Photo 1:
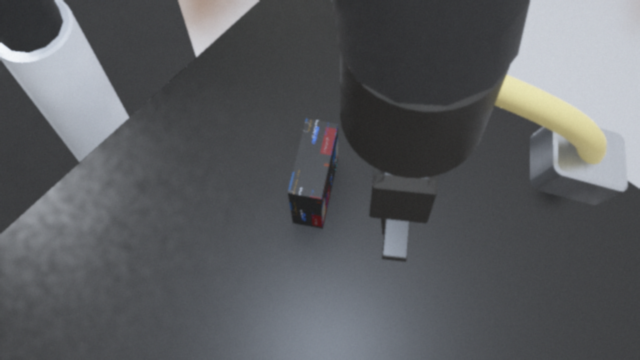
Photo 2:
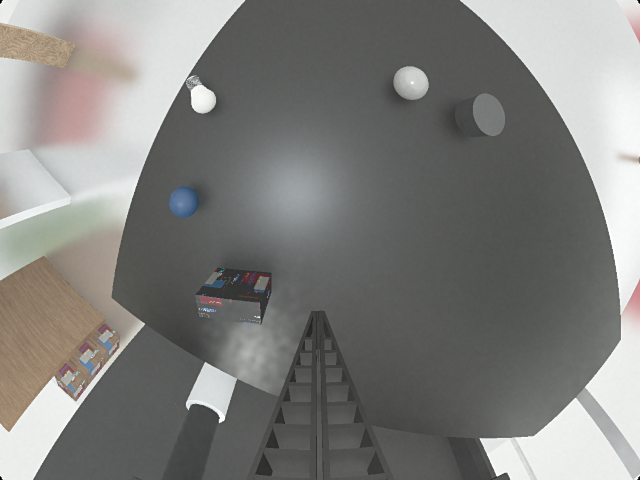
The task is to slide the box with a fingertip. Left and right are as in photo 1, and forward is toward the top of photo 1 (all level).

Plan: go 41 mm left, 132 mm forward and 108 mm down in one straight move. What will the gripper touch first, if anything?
The box
